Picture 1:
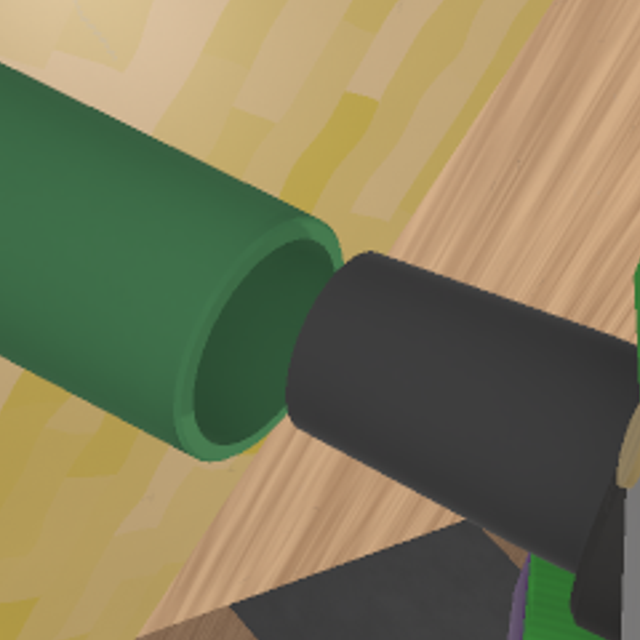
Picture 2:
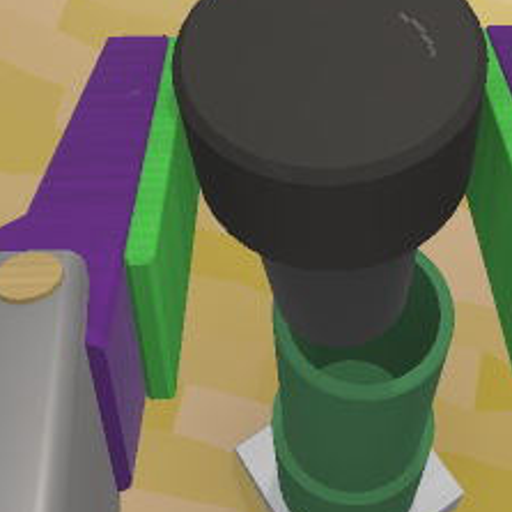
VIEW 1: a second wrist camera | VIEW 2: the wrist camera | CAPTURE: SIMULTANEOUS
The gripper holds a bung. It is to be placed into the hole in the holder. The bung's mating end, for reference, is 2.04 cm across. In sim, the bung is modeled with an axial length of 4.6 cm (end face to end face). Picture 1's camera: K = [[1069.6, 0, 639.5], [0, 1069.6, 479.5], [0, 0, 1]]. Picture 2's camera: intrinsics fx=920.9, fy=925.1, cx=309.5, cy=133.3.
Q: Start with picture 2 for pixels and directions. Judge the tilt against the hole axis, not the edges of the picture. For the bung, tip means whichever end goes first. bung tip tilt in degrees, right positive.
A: 3
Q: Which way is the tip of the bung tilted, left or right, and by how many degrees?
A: Right, 3 degrees
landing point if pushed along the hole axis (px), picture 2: (339, 304)
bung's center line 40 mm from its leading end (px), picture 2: (330, 86)
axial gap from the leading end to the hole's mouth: 6.5 mm
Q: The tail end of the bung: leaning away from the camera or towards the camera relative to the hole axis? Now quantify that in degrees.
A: away, 1°
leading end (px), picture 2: (340, 283)
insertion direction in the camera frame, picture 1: [-0.89, -0.45, 0.10]
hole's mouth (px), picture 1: (269, 344)
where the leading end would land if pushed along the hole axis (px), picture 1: (280, 311)
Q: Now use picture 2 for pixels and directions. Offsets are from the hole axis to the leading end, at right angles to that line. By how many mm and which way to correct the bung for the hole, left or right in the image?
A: 3.3 mm right
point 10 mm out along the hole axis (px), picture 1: (363, 391)
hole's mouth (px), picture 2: (363, 309)
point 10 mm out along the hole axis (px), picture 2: (366, 276)
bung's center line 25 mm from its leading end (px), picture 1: (592, 453)
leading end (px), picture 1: (341, 342)
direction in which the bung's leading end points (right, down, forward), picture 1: [-0.91, -0.40, 0.10]
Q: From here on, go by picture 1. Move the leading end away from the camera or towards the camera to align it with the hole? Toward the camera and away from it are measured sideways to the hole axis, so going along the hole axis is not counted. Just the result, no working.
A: away
